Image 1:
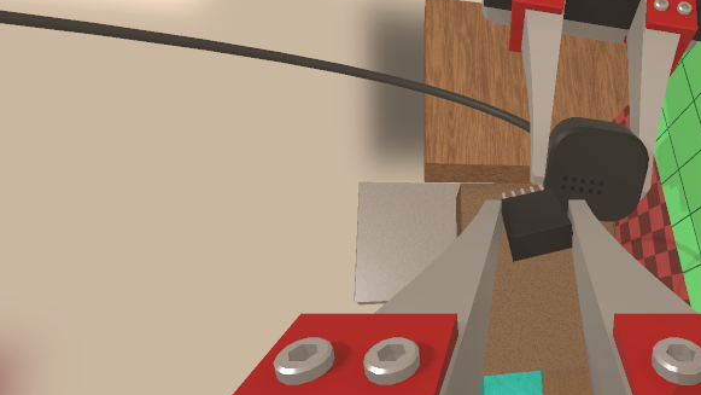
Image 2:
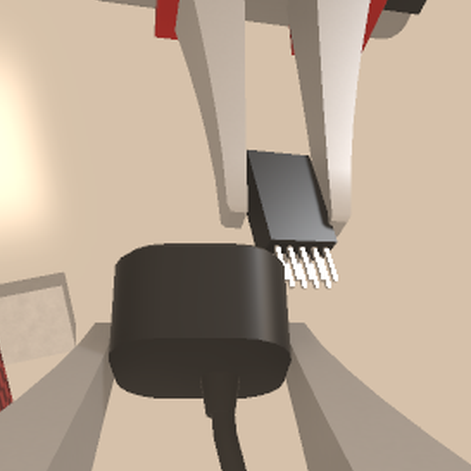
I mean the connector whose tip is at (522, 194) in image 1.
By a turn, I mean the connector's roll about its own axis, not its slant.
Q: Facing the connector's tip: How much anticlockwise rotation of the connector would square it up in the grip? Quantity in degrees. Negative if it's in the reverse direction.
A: 10
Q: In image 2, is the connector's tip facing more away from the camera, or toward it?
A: Toward
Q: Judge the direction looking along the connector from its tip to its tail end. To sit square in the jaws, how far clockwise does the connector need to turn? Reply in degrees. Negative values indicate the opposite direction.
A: -10
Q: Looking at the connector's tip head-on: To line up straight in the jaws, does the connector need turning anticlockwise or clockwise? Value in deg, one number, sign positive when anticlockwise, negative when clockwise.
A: 10
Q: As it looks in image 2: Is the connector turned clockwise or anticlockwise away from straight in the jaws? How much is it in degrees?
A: Clockwise, 10 degrees
